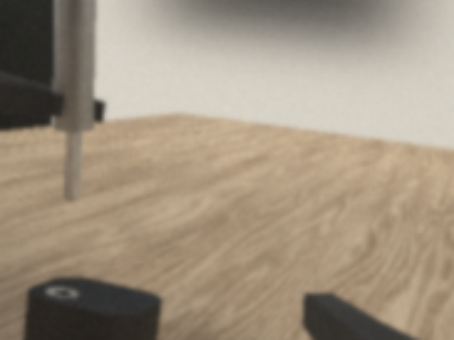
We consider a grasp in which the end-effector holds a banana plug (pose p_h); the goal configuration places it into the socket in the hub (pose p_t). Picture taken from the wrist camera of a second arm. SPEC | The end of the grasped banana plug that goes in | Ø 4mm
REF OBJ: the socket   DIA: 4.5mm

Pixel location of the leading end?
(72, 200)

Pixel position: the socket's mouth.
(62, 292)

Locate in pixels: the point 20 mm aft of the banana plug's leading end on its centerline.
(73, 120)

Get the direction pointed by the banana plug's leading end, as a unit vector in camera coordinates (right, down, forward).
[-0.01, 0.95, 0.32]

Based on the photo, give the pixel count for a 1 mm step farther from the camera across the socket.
1.0

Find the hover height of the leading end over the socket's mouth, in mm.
24.1

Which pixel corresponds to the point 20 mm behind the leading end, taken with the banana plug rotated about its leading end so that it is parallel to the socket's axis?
(81, 120)

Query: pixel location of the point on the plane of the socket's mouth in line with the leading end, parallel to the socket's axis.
(62, 292)

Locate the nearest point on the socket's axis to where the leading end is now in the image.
(72, 200)

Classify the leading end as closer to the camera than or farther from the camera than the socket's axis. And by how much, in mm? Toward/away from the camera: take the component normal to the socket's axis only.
Can't tell exactly from this view: probably between 4.0 mm closer and 6.0 mm farther. I'd look again from closer, or from another side.

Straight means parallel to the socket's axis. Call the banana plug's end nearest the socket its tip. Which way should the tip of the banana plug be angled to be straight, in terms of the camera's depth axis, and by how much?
Toward the camera, 5°

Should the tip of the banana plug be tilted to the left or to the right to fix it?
The tip should be tilted to the left.
